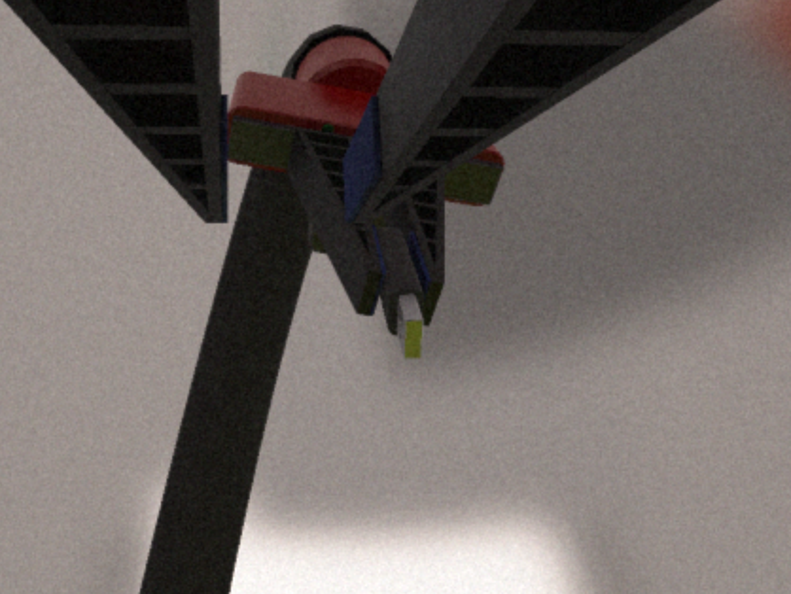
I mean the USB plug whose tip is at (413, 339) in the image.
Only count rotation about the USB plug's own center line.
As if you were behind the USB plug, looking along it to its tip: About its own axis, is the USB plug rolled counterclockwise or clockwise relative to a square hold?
Clockwise

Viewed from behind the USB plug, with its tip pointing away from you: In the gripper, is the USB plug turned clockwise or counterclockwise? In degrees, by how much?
Clockwise, 14 degrees

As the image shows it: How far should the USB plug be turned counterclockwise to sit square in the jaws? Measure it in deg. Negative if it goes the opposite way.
-14

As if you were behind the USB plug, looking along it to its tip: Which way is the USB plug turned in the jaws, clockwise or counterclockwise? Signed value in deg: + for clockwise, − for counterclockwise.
14
